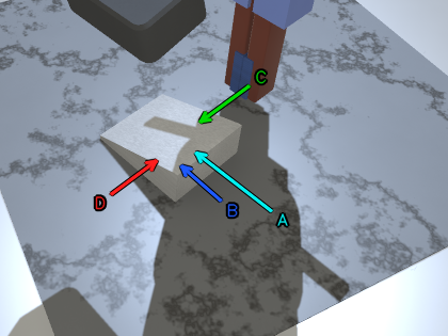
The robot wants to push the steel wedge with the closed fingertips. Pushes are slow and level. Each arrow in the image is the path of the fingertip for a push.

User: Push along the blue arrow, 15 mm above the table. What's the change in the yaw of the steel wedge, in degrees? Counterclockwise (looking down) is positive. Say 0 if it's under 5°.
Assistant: -10
